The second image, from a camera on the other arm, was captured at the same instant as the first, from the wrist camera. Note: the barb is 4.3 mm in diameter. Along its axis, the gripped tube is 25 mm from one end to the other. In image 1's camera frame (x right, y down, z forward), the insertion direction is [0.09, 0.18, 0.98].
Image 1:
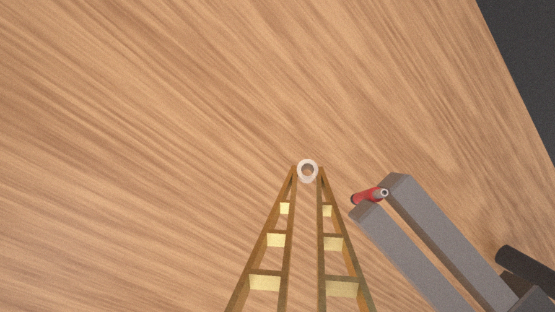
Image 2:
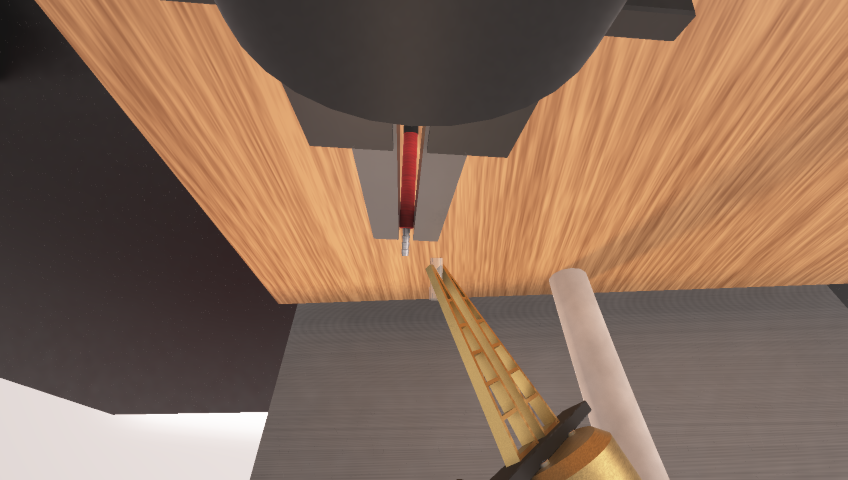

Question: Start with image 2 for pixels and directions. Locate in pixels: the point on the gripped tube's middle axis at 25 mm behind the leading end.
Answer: (436, 299)
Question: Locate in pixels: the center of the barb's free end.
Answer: (405, 256)
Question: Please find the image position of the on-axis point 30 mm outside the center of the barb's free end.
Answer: (402, 313)
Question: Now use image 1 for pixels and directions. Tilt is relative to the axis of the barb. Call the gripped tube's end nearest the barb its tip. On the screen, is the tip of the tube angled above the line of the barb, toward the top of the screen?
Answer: Yes
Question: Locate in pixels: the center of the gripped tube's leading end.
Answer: (306, 174)
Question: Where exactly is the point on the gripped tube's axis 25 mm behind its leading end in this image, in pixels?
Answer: (307, 169)
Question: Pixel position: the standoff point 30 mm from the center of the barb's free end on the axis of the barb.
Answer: (408, 186)
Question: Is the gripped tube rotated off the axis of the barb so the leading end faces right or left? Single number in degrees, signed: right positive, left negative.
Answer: 0
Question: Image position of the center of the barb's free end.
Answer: (384, 192)
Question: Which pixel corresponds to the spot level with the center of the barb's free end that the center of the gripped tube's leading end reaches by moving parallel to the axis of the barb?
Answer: (306, 174)
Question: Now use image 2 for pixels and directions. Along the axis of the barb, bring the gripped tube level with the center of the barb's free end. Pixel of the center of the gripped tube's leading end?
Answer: (436, 256)
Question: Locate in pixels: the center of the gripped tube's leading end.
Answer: (436, 257)
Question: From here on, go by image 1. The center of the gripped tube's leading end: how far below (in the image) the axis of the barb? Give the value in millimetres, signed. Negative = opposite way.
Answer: -8.1
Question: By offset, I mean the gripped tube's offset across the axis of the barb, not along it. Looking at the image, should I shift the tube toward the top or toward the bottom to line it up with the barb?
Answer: Shift it toward the bottom of the image.
